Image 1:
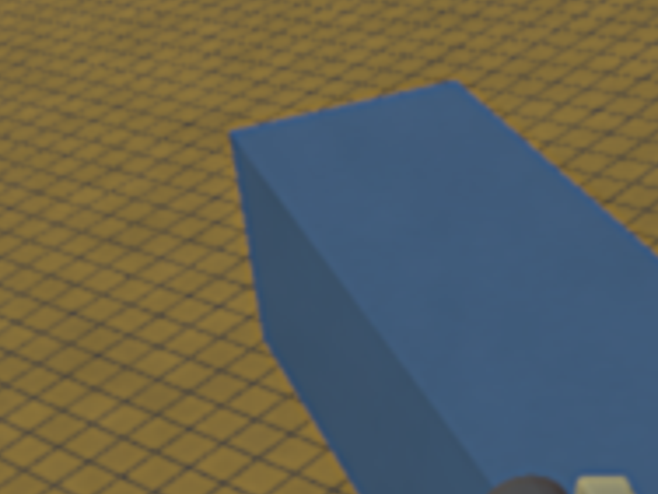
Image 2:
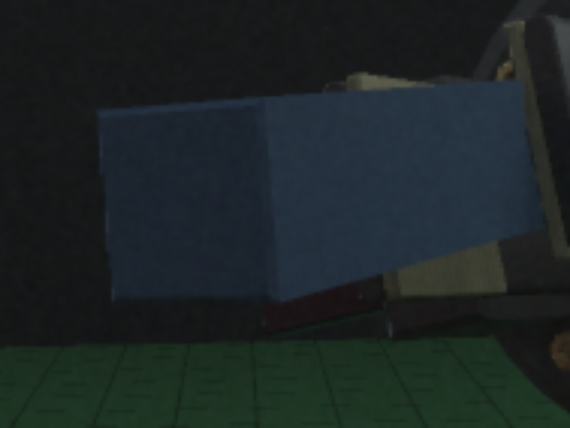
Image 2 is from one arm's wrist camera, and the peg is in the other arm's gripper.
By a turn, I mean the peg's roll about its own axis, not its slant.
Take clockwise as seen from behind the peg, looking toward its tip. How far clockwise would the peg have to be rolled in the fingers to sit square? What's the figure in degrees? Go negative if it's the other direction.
+12
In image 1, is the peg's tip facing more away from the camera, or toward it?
Away
